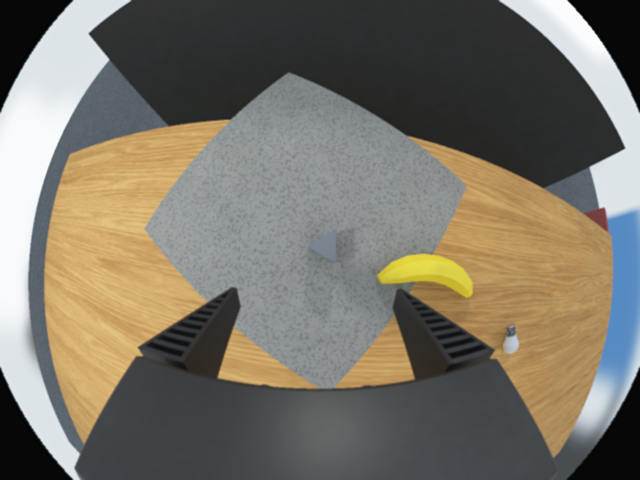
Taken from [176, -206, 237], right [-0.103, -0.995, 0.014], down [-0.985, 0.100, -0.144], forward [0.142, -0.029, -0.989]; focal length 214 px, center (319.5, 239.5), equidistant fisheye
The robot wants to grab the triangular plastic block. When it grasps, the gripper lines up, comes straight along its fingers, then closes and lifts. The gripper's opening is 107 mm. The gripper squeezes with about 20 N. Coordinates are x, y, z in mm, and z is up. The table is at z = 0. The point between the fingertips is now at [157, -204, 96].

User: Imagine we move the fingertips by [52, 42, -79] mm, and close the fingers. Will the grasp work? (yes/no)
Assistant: no
